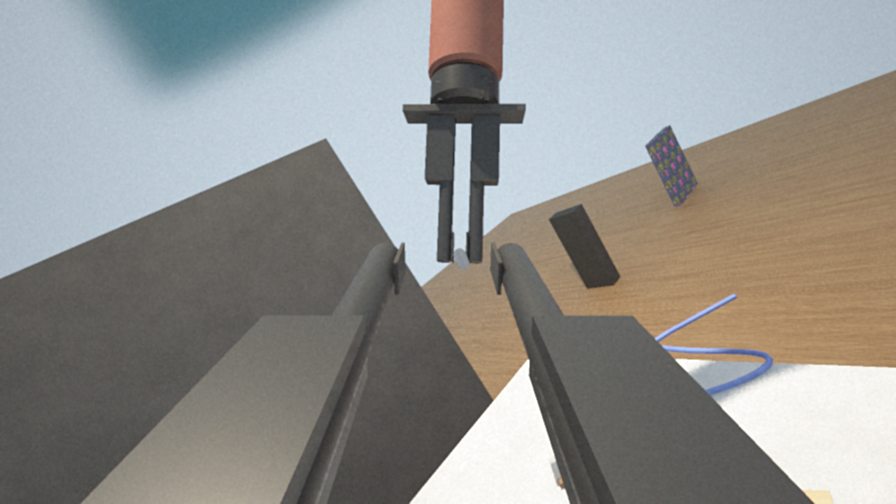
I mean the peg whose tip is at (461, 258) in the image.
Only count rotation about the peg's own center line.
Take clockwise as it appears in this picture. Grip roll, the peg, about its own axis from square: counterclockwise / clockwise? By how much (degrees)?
counterclockwise, 23°

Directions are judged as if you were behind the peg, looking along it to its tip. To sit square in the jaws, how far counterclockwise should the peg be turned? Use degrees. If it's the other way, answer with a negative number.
23

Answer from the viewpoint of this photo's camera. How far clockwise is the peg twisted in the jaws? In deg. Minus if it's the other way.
-23

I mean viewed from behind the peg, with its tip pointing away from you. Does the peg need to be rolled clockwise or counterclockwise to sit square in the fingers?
counterclockwise
